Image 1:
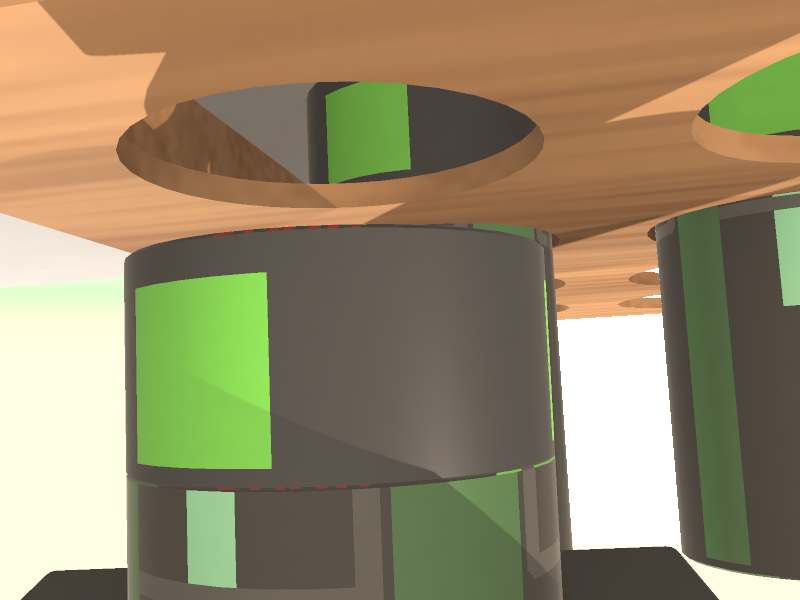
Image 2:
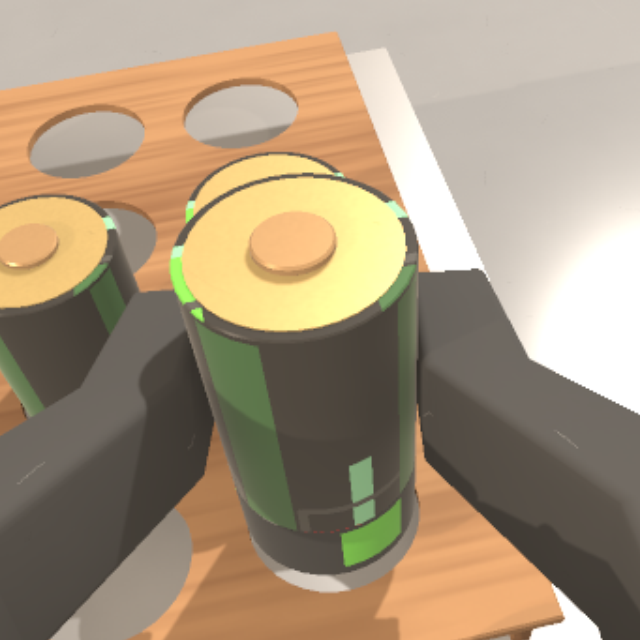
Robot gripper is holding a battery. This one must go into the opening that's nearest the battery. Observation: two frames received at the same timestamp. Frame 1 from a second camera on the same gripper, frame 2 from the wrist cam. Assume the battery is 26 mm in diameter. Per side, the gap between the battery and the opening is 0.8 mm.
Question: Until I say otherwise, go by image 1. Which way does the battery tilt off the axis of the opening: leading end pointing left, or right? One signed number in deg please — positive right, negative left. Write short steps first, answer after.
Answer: Leading end at (337, 256)
10 mm back along its center line: (343, 414)
If it were straight, that would be at (343, 414)
The difference has a component of 0.6 px left
At about 16.01 px/mm, that's 0.6 / 16.01 = 0.0 mm
Its back end leans asin(0.0 / 10) = 0° that way
Final answer: 0
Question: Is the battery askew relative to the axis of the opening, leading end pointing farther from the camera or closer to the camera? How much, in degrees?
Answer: Closer, 2°
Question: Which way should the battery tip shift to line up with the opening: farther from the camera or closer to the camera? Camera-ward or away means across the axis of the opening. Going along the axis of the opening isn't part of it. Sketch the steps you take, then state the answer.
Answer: Image 1: leading end at (337, 256), opening at (334, 160)
Image 2: leading end at (329, 497), opening at (333, 510)
Let g be the gap along the axis, d the offset away from image 1's camera, and s the offset to the right in image 1
s ≈ 0.0 mm
In image 1 it looks 6.1 mm out along the axis: 0.96 g + 0.28 d = 6.1
In image 2 it looks 2.0 mm out along the axis: 0.48 g + 0.86 d + 0.19 s = 2.0
Solving: g = 6.8 mm, d = -1.5 mm
Final answer: Farther
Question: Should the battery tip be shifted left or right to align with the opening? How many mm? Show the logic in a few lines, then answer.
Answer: Leading end at (337, 256), opening at (334, 160)
Gap along the axis ≈ 6.8 mm
Pushed straight in, it lands at (334, 153)
Its miss has a component of 0.4 px left
Scale that way ≈ 15.26 px/mm
Offset = 0.4 / 15.26 = 0.0 mm
Final answer: 0.0 mm
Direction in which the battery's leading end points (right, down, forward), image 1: [-0.04, -1.00, 0.08]
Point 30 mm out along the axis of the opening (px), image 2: (315, 400)
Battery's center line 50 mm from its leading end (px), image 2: (293, 247)
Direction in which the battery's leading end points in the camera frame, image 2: [0.05, 0.61, 0.79]
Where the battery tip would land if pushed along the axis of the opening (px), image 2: (332, 518)
